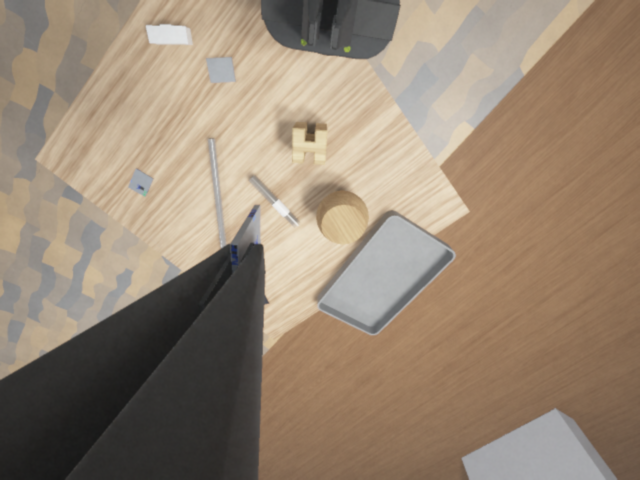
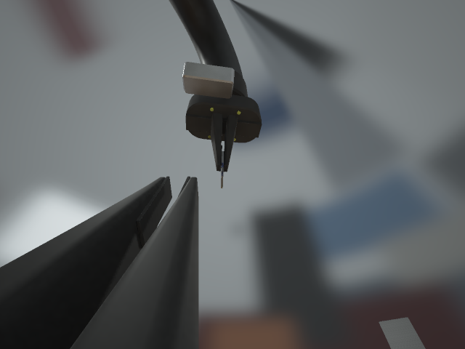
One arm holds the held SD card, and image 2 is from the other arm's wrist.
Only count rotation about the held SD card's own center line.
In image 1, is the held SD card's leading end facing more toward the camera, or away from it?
away
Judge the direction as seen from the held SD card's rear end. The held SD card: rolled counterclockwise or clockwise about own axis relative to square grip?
clockwise
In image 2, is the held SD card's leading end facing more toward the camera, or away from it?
toward
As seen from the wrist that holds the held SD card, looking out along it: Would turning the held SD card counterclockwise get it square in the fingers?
yes
